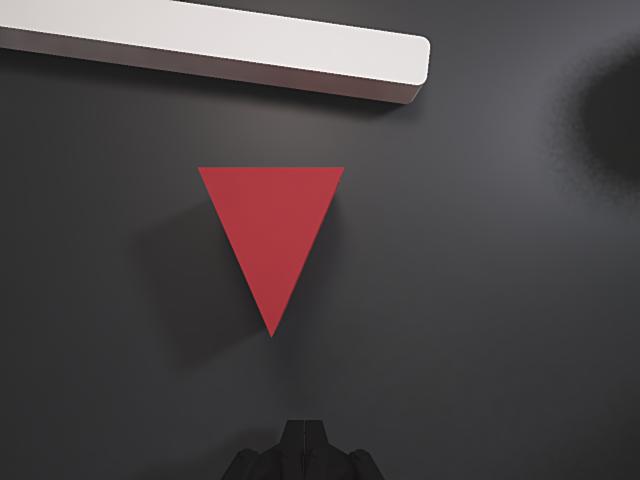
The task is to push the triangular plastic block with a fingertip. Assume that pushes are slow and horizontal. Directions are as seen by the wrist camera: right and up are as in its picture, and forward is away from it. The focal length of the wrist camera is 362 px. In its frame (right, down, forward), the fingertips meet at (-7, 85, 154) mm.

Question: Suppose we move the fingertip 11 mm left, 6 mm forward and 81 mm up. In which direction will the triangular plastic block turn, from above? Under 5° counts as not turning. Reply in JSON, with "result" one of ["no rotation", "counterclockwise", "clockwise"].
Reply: {"result": "clockwise"}
